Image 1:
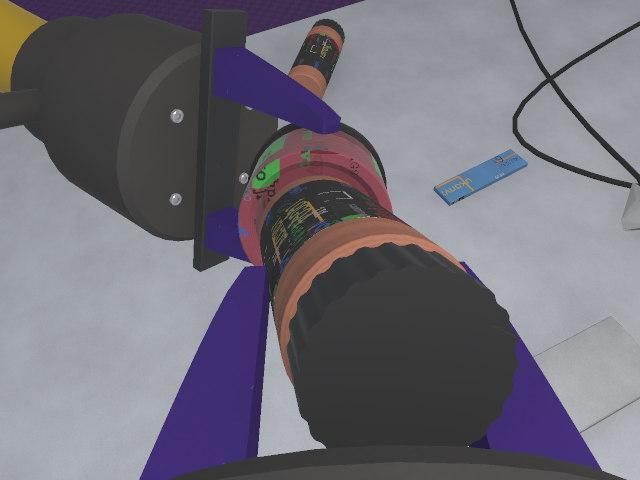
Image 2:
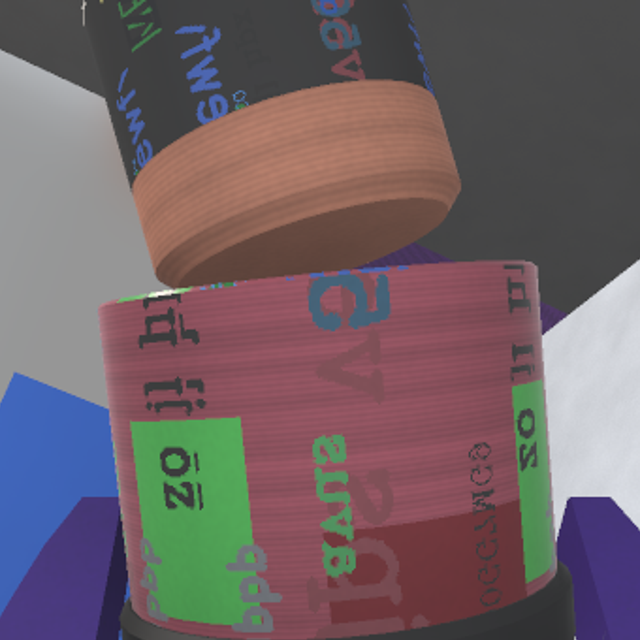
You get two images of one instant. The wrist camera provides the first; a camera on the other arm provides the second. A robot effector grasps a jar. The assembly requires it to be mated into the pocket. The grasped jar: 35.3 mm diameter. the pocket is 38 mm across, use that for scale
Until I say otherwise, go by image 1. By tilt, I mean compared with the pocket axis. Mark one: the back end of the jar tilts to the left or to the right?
right

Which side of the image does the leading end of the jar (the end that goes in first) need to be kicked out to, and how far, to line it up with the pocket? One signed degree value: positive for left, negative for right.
-9.3°

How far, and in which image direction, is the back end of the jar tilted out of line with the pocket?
9.3° to the right

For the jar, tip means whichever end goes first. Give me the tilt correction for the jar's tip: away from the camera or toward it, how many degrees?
Toward the camera, 9.7°
